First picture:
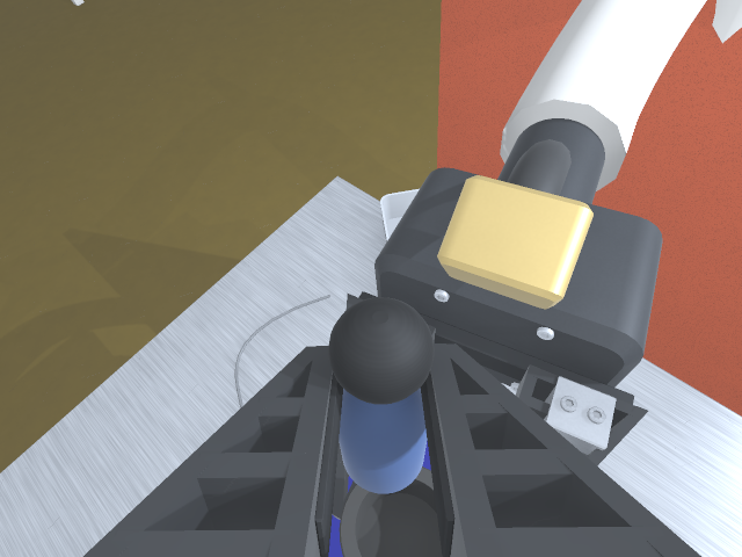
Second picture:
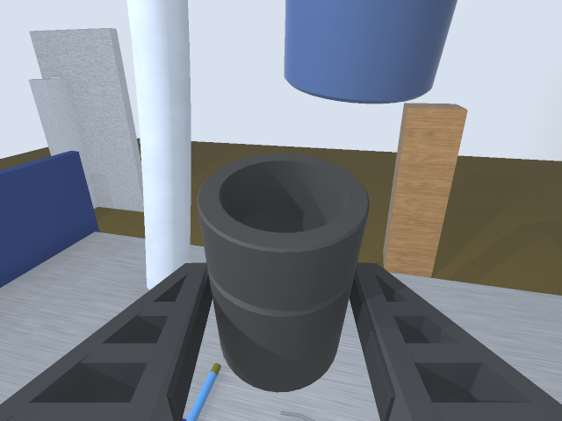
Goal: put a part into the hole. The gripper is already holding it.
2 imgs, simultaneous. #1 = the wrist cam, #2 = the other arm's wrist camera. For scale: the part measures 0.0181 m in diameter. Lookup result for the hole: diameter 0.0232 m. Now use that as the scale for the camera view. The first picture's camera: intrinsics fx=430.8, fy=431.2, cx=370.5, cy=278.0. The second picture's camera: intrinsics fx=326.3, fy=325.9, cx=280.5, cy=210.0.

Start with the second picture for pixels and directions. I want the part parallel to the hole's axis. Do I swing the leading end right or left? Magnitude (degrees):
0°
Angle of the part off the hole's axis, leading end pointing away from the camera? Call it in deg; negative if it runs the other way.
0
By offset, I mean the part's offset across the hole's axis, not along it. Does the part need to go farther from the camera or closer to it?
Farther from the camera, by 5.7 mm.
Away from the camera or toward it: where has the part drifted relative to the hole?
Toward it
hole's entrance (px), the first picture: (403, 527)
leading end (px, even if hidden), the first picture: (383, 450)
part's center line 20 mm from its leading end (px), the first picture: (382, 408)
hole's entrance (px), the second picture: (283, 191)
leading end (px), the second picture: (355, 80)
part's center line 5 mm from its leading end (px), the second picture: (362, 36)
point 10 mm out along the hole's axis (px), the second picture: (284, 140)
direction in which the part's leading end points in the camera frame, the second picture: [-0.02, 0.80, 0.60]
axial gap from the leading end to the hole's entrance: 21.4 mm
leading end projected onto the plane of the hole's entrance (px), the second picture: (335, 214)
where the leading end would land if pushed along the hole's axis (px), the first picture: (383, 483)
